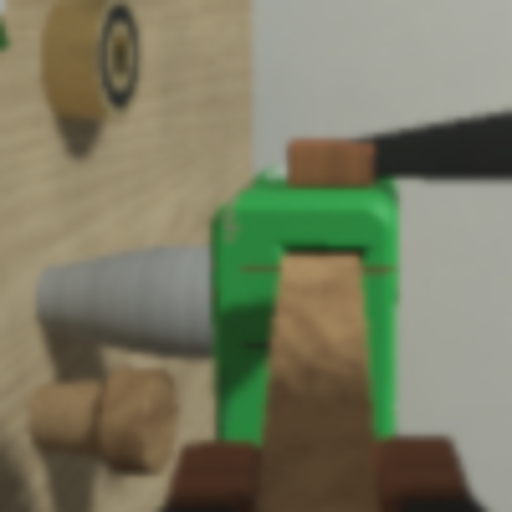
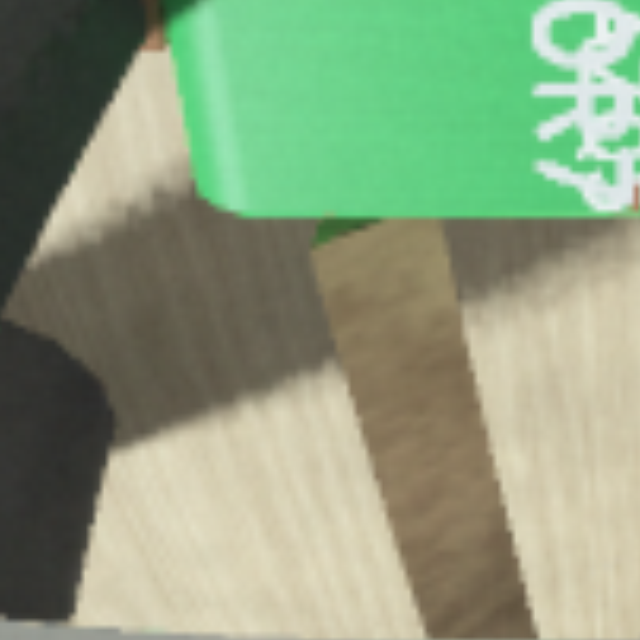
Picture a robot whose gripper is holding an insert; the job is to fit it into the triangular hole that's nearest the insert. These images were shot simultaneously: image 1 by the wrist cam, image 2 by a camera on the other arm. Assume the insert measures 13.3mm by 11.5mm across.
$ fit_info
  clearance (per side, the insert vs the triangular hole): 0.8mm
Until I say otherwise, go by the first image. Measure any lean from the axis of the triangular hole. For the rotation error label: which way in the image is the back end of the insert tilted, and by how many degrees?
Right, 4°

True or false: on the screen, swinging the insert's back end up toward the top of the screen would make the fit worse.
False

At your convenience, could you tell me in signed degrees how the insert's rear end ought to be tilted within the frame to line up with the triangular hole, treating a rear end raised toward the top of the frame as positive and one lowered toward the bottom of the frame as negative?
+6°

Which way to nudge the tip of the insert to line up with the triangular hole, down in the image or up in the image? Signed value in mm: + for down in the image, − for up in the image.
0.8

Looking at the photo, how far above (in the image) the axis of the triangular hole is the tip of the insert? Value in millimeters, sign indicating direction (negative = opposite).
0.8

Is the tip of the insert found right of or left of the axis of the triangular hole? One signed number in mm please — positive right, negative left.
0.0

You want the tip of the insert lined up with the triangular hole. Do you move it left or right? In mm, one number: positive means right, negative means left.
0.0

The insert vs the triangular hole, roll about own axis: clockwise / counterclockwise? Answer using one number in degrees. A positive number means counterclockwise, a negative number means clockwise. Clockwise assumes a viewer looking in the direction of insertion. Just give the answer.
-1
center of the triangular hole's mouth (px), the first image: (323, 272)
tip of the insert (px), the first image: (320, 275)
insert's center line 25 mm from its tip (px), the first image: (320, 322)
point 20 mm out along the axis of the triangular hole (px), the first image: (315, 295)
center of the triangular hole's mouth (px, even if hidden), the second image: (358, 143)
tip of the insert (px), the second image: (357, 205)
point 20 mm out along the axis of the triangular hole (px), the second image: (380, 310)
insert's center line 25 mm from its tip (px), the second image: (408, 406)
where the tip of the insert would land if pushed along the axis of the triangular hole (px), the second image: (349, 143)
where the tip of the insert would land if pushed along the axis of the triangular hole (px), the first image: (323, 268)
